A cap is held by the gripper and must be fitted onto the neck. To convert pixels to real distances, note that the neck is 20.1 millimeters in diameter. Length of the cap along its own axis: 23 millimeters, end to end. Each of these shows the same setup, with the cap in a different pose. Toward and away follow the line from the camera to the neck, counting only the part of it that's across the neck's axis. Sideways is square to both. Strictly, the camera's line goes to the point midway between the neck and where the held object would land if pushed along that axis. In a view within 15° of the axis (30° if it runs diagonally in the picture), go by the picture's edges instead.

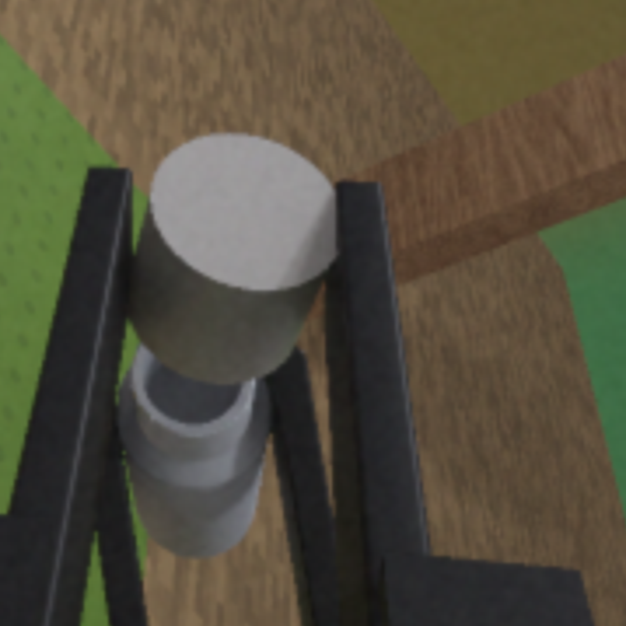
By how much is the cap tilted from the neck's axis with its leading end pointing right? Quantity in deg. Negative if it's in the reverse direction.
-11

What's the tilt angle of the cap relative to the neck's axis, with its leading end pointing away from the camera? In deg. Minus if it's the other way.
-14

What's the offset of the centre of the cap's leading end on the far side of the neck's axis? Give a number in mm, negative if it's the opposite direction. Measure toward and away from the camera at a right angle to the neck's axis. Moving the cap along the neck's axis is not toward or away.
0.6
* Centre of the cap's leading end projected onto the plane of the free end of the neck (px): (210, 370)

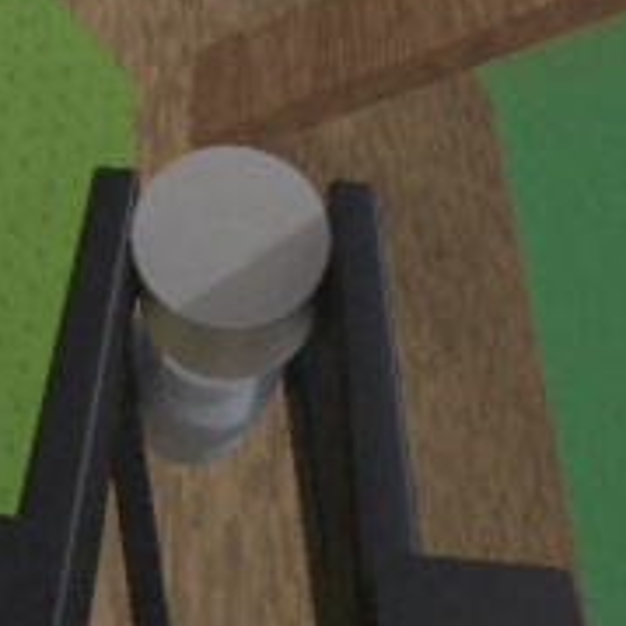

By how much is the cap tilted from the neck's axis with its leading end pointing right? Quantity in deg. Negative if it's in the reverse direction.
3

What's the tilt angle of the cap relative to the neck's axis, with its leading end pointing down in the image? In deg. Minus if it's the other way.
8

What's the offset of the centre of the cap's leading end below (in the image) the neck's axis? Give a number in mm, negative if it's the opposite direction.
-0.1
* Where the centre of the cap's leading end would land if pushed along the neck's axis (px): (216, 325)

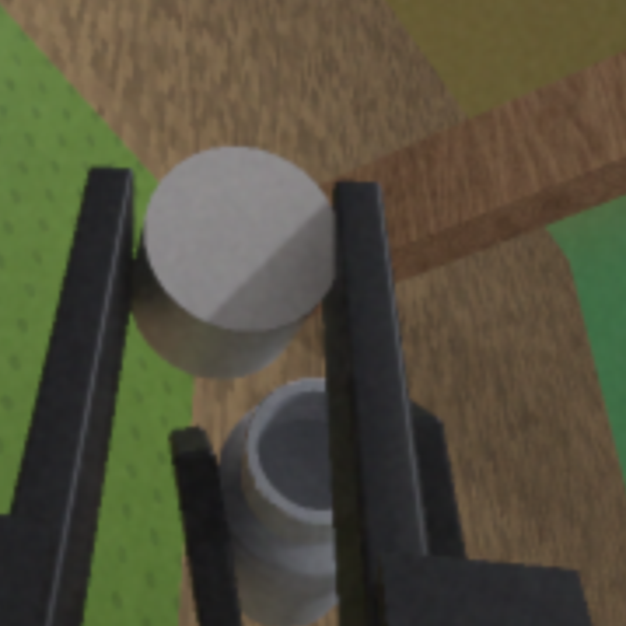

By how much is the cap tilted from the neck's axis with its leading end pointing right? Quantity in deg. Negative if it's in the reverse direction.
-8

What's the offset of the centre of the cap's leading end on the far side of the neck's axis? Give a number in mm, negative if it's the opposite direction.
17.3
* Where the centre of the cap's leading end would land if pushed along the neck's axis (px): (214, 309)

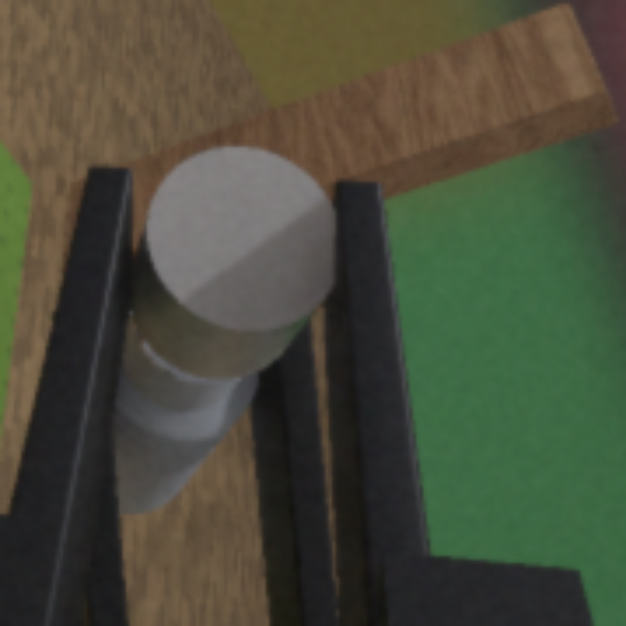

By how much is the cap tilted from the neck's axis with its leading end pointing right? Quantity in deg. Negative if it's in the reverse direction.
0

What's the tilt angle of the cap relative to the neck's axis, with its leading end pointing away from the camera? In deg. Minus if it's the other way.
0

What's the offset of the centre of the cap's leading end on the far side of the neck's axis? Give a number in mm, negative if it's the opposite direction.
0.0
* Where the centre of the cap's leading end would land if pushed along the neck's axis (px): (200, 318)

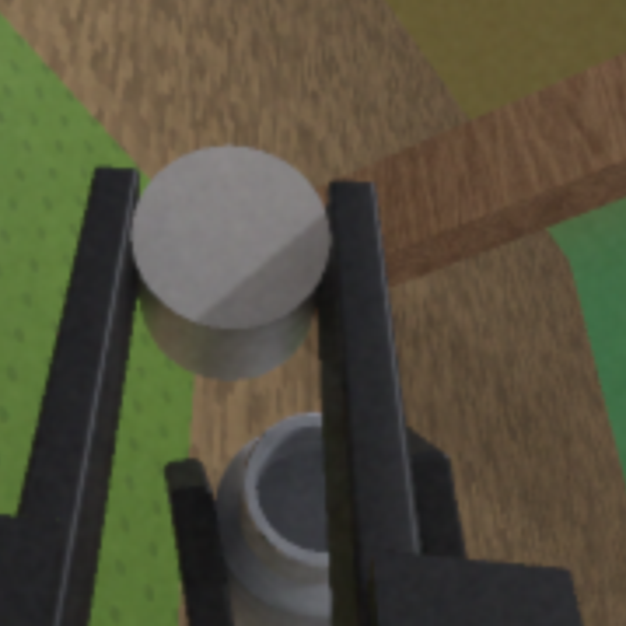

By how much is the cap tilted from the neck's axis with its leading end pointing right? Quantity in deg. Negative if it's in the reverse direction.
0

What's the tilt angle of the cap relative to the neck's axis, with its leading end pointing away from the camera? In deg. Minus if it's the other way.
0

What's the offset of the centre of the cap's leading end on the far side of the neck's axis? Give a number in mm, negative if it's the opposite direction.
23.4
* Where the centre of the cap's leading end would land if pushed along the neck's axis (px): (226, 299)

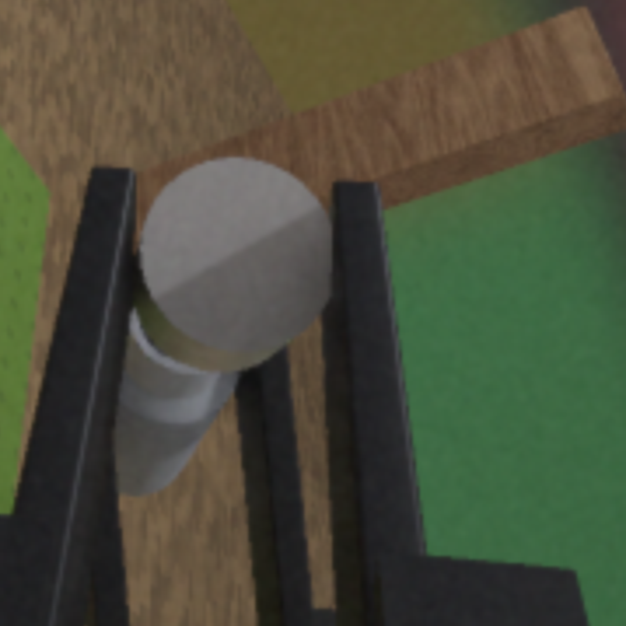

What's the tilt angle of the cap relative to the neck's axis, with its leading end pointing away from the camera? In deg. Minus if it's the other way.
9

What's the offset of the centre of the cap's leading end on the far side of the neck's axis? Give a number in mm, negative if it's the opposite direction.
-7.3
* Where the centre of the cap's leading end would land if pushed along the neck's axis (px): (180, 359)
